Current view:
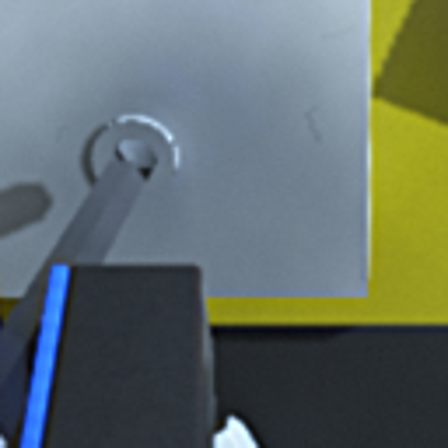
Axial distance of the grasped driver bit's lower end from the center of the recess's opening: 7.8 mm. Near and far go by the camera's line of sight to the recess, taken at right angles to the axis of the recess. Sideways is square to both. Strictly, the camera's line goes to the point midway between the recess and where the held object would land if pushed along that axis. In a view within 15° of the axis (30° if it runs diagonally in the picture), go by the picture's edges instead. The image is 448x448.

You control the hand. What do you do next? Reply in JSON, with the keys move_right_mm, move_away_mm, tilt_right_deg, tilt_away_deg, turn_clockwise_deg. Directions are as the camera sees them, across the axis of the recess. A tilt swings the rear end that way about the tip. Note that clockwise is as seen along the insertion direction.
{"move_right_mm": -0.1, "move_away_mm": 0.1, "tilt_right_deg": 0, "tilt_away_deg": 0, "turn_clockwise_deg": 0}
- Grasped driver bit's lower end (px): x=122, y=180
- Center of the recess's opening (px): x=133, y=160
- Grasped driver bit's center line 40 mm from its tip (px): x=31, y=337
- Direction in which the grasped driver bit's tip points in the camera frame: [0.00, -0.32, 0.95]
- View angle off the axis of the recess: 17°
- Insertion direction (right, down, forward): [0.00, -0.32, 0.95]
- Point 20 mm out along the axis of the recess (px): x=98, y=219
